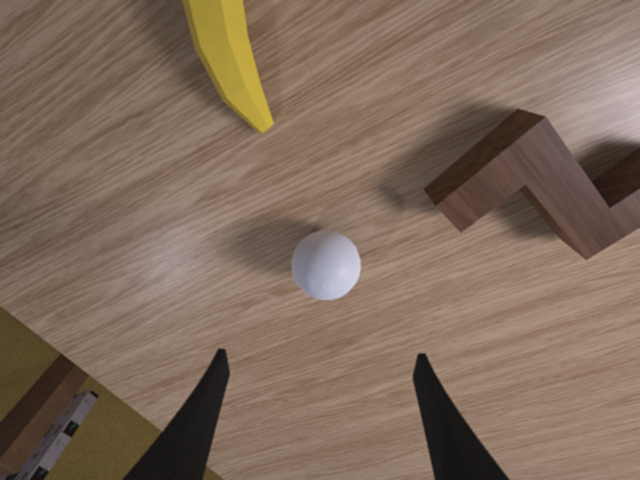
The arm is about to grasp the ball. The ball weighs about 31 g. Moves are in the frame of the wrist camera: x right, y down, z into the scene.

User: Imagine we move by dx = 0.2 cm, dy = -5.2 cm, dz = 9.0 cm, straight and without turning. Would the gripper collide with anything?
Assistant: No.

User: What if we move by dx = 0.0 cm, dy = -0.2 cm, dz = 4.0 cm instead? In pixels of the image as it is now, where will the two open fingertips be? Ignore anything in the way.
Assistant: (250, 328) and (392, 331)

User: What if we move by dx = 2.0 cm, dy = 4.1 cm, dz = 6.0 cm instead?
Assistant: (290, 393) and (418, 396)

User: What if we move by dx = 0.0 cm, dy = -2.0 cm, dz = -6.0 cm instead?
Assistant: (150, 370) and (496, 379)

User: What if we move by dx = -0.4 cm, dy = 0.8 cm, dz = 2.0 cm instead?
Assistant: (230, 362) and (393, 366)
